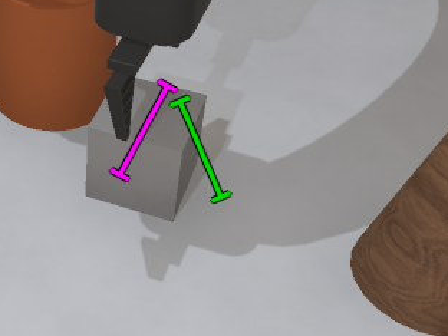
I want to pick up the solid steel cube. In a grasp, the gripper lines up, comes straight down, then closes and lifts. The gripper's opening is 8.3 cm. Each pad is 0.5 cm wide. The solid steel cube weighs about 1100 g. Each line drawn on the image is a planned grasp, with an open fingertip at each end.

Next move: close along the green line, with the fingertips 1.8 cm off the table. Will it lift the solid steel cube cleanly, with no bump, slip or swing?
No
